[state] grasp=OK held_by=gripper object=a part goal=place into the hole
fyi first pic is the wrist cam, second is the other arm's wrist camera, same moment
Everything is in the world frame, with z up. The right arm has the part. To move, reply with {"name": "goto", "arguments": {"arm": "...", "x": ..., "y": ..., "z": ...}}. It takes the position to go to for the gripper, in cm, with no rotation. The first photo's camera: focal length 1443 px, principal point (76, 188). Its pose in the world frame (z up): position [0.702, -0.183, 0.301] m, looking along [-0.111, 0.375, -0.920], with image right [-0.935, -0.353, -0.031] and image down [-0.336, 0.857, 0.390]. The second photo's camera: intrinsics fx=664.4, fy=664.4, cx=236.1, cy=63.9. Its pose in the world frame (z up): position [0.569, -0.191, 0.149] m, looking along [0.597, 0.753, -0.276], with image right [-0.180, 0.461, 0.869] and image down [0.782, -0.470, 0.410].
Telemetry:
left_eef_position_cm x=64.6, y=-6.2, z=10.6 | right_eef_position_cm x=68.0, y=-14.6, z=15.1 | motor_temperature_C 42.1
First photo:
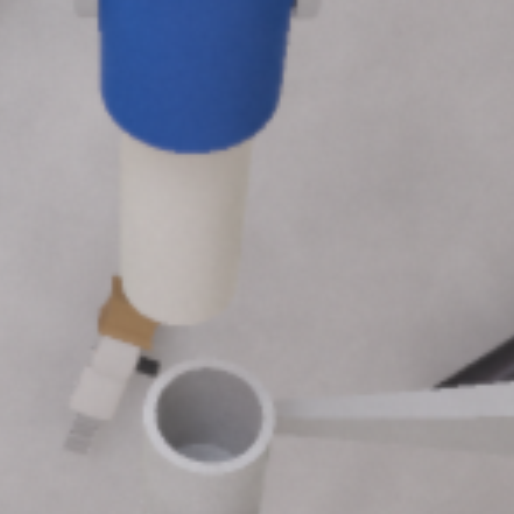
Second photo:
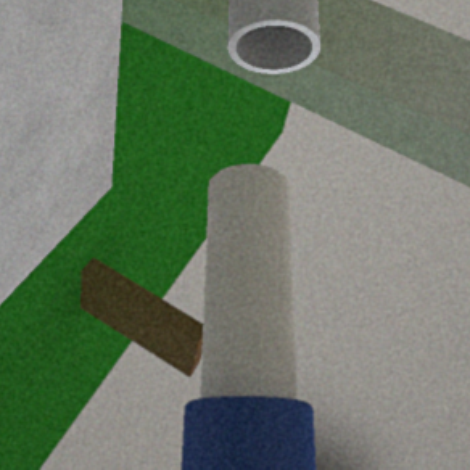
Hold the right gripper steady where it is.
{"name": "goto", "arguments": {"arm": "right", "x": 68.0, "y": -14.6, "z": 15.1}}
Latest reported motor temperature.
42.1 C
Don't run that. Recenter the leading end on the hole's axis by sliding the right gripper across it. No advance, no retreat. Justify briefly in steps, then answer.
Now at x=68.0, y=-14.6, z=15.1
Move by x=-0.6, y=0.0, z=0.4
x: 68.0 - 0.6 = 67.4
y: -14.6 + 0.0 = -14.6
z: 15.1 + 0.4 = 15.5
Answer: {"name": "goto", "arguments": {"arm": "right", "x": 67.4, "y": -14.6, "z": 15.5}}
